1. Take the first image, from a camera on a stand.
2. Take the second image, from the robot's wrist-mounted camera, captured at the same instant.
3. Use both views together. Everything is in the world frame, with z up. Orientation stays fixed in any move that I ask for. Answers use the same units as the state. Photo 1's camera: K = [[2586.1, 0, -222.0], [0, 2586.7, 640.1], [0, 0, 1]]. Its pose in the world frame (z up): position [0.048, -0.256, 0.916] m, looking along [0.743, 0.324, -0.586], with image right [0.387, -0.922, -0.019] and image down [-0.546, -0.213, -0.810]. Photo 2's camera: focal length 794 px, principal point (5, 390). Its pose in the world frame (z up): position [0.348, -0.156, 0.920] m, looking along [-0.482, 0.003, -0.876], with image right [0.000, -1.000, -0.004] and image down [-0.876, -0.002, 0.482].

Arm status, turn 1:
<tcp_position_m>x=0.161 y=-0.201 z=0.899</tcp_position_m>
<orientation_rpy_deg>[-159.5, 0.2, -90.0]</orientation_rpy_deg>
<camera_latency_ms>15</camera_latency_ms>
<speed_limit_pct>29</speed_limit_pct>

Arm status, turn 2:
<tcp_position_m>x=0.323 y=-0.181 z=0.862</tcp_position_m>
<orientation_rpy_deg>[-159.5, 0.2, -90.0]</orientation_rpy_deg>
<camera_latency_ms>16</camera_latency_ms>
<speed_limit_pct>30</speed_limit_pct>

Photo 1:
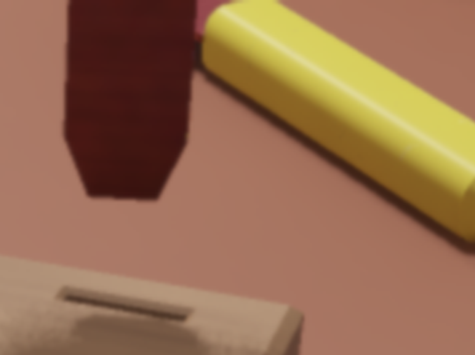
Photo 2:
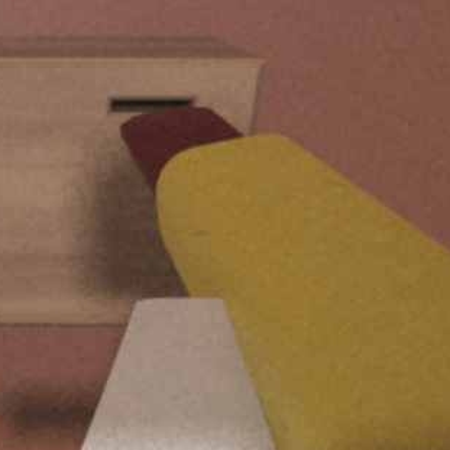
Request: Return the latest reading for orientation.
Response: [-159.5, 0.2, -90.0]
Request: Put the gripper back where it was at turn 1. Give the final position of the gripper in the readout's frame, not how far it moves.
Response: x=0.161 y=-0.201 z=0.899
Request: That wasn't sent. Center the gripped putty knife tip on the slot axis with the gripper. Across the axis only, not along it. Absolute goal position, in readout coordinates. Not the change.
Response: x=0.322 y=-0.182 z=0.862
